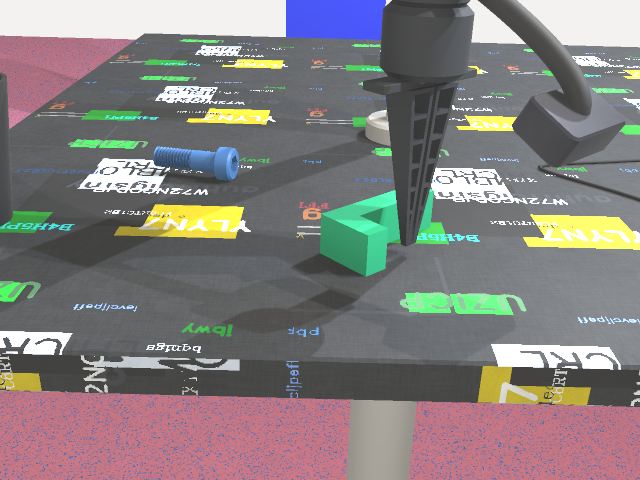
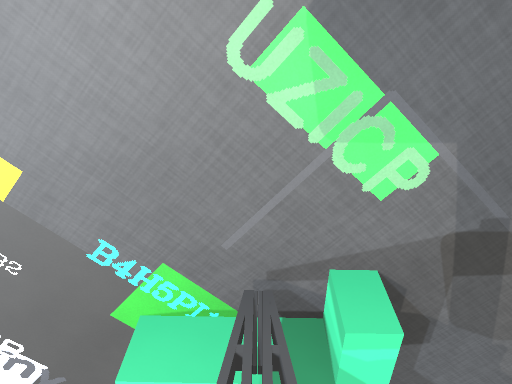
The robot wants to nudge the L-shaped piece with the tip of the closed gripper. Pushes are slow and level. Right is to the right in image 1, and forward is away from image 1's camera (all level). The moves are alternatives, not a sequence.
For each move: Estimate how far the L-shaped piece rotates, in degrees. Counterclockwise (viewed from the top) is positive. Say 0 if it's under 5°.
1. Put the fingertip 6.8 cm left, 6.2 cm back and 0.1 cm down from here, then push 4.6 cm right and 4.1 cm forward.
15
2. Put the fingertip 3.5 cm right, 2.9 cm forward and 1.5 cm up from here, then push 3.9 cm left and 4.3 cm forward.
27
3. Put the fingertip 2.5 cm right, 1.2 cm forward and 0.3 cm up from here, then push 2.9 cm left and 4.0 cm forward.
20
